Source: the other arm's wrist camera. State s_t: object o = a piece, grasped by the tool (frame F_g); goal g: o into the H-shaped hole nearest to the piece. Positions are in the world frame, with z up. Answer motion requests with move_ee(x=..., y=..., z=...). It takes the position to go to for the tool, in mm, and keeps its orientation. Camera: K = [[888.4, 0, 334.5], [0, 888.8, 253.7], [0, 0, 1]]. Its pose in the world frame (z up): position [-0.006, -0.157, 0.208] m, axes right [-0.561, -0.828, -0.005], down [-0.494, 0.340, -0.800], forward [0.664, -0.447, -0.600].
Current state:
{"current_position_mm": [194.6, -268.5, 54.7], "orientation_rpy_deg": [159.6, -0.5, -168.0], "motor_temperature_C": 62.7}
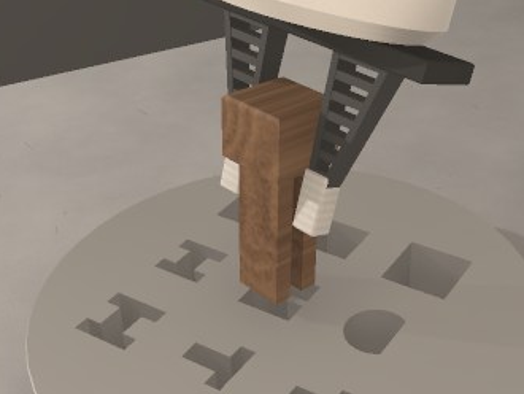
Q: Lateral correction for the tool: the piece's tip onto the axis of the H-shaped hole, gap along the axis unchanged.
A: move_ee(x=193.7, y=-268.7, z=54.7)
